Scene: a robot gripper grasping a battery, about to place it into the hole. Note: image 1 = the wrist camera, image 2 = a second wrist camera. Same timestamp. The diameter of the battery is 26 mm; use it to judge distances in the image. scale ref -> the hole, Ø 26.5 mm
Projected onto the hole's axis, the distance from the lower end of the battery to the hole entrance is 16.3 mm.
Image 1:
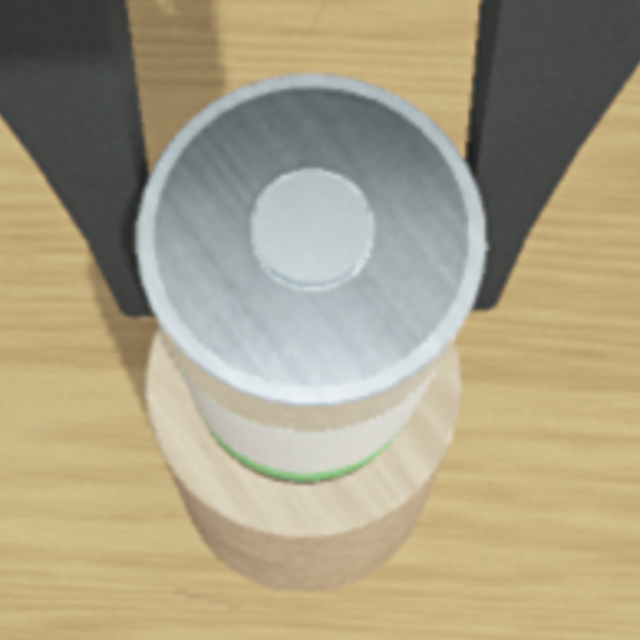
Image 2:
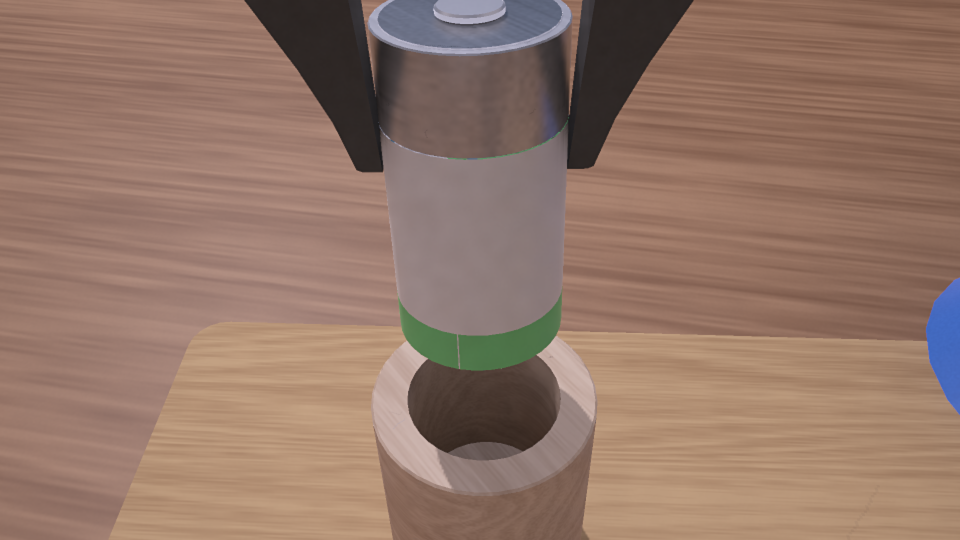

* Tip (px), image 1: x=305, y=363
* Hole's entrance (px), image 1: x=303, y=379
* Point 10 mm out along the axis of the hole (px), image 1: x=303, y=353
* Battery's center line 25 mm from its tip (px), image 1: x=307, y=310
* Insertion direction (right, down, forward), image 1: [-0.01, 0.23, 0.97]
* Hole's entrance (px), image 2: x=484, y=395
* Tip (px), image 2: x=480, y=317
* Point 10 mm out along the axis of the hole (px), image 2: x=483, y=357
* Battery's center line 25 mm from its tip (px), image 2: x=476, y=183
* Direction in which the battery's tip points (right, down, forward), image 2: [0.03, 0.80, 0.59]
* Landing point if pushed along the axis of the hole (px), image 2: x=482, y=381
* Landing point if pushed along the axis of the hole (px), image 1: x=305, y=404
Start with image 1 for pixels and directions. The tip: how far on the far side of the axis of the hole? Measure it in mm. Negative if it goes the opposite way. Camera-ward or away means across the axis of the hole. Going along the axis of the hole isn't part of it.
-3.2
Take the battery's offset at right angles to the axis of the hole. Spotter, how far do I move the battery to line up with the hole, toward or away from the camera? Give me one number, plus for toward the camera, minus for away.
-3.2 mm
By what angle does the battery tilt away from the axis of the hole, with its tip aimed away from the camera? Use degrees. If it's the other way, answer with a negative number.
+7
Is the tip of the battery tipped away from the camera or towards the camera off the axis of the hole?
Away
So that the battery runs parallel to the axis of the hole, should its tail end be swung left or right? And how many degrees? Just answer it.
1° left
